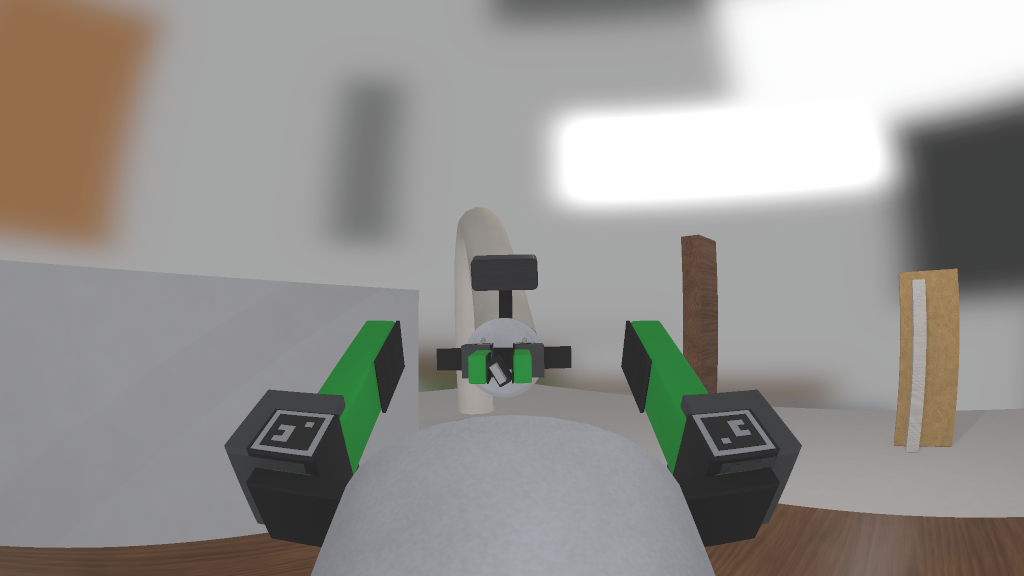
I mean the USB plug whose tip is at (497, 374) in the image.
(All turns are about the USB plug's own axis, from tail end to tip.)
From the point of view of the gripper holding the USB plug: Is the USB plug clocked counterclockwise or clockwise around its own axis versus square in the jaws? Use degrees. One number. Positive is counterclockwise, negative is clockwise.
-30

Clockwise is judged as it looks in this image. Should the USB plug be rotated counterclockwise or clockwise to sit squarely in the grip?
Clockwise

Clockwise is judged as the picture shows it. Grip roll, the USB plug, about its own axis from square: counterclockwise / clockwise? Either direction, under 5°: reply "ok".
Counterclockwise

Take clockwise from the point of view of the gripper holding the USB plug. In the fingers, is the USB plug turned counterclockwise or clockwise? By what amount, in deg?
30° clockwise
